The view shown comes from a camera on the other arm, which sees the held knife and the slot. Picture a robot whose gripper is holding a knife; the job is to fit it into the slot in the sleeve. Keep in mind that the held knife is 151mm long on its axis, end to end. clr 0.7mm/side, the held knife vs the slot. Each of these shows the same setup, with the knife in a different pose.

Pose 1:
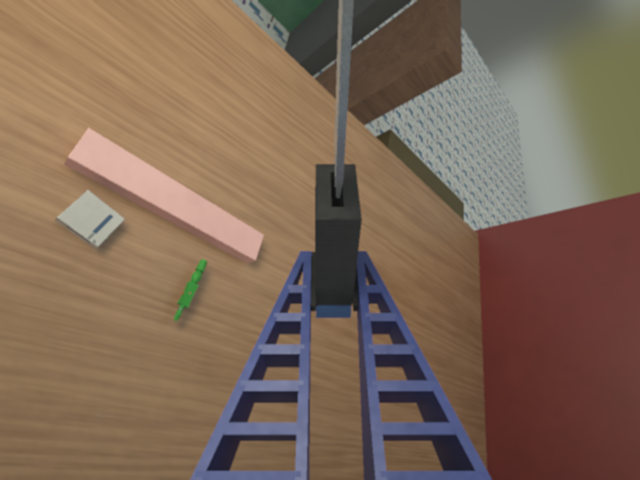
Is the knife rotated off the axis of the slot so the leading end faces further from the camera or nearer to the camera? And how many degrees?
0°
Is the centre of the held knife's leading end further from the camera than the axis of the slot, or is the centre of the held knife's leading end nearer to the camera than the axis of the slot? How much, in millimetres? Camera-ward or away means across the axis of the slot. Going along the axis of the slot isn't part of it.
0.0 mm
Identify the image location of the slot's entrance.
[336, 188]

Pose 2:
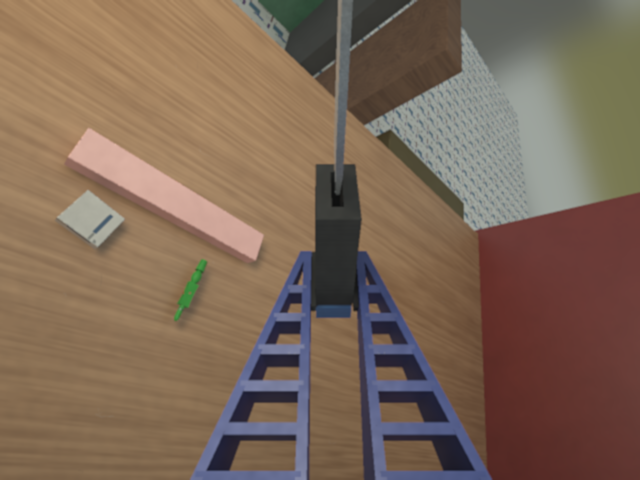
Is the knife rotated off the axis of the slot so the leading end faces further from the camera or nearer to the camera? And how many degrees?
0°
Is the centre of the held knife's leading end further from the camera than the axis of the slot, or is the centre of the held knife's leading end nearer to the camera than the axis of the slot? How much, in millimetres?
0.0 mm
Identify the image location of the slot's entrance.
[336, 188]

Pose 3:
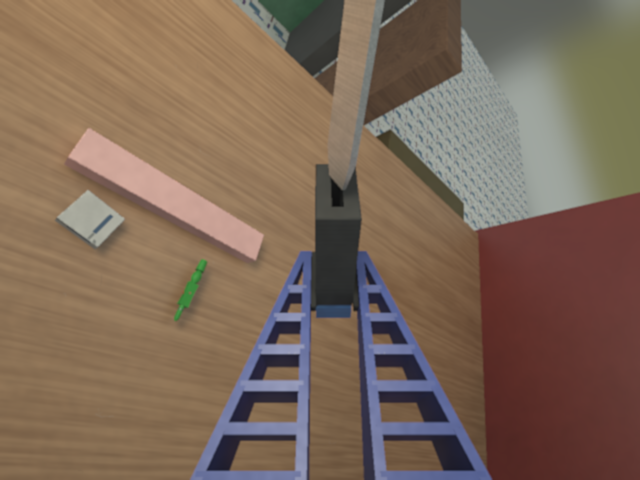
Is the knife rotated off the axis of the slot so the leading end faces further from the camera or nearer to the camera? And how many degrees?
nearer, 11°
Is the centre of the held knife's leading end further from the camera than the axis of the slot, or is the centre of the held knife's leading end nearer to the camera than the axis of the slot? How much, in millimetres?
further, 0.5 mm
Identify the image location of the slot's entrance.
[336, 188]

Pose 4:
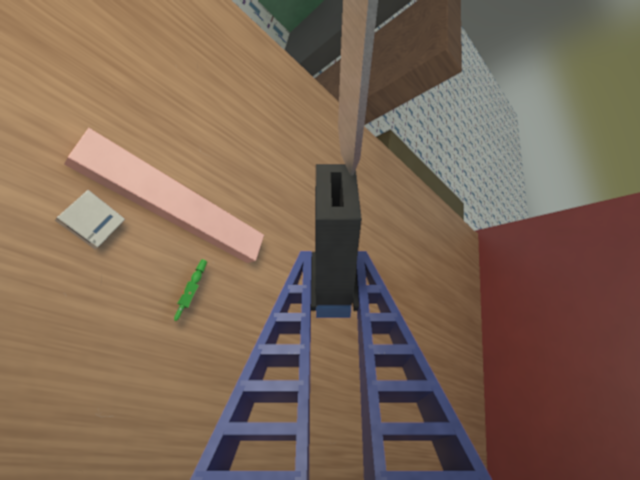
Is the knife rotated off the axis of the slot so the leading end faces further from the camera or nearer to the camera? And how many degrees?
further, 8°
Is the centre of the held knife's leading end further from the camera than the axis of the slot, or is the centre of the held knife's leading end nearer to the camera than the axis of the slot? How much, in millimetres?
further, 9.2 mm
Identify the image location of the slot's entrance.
[336, 188]

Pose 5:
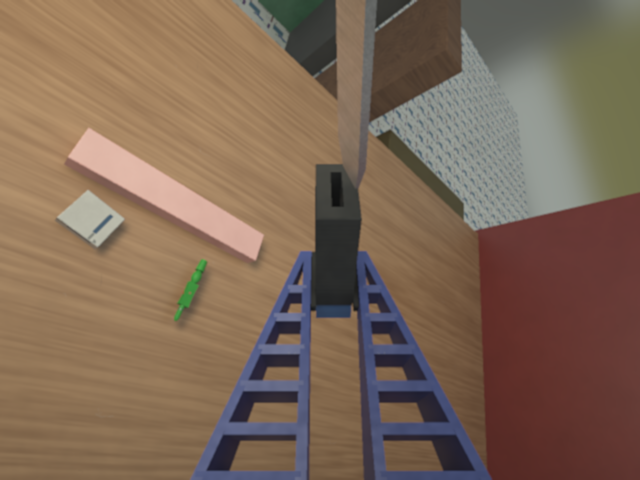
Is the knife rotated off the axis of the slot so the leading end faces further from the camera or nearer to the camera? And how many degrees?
further, 6°
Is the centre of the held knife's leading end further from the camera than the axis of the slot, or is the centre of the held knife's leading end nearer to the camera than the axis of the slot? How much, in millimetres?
nearer, 3.3 mm
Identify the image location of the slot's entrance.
[336, 188]

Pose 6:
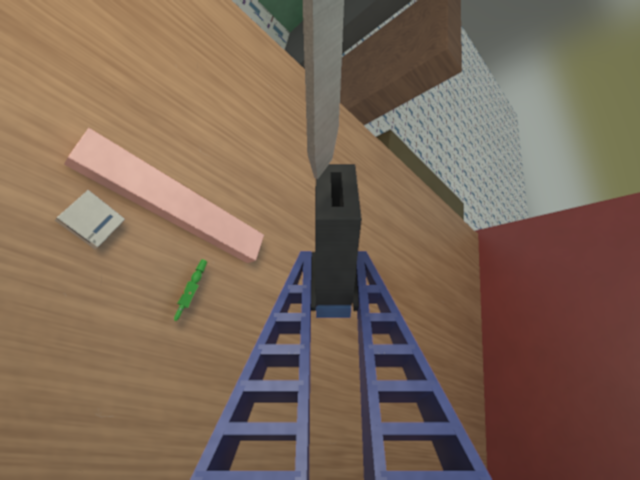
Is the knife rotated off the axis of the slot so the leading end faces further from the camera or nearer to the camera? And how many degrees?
0°
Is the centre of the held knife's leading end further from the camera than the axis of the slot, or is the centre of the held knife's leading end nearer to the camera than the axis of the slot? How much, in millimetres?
nearer, 3.2 mm
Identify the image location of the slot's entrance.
[336, 188]

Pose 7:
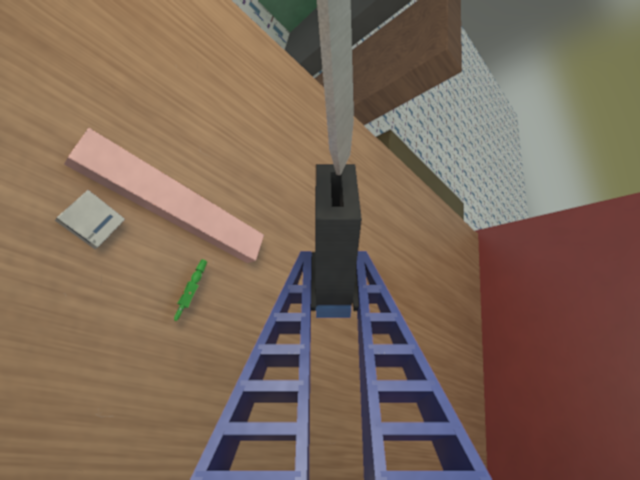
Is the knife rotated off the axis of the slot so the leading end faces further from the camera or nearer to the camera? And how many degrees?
nearer, 2°
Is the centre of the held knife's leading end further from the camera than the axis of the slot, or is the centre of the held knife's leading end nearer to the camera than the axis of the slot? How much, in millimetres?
nearer, 4.3 mm
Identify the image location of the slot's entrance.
[336, 188]

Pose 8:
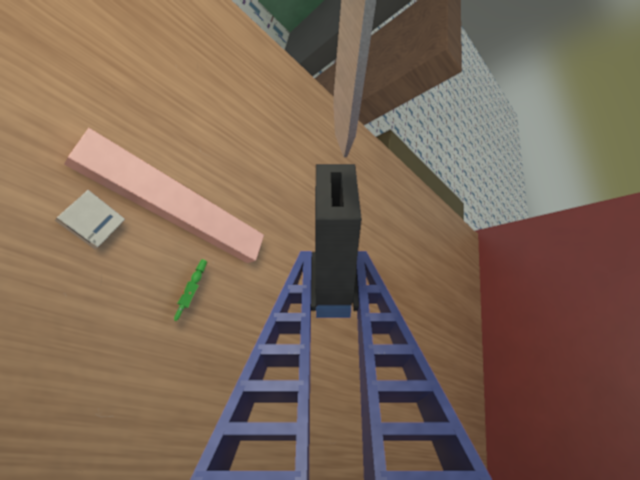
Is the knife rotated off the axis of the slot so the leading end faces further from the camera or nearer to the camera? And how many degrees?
further, 7°
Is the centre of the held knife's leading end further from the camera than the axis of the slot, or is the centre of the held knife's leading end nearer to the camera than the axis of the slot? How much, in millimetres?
further, 1.4 mm
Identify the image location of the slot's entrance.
[336, 188]
